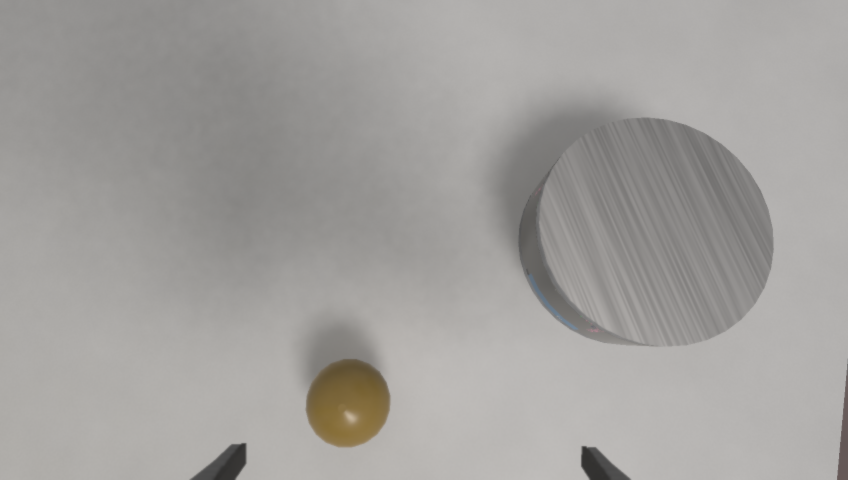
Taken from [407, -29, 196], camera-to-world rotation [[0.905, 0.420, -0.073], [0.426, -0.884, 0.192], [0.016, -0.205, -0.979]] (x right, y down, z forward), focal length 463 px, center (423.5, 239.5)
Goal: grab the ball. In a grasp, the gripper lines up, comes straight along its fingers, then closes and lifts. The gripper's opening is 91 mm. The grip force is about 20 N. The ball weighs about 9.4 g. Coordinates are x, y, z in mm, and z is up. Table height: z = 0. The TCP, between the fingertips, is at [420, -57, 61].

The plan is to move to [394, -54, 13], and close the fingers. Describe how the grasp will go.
It's held firmly, and lifts cleanly.
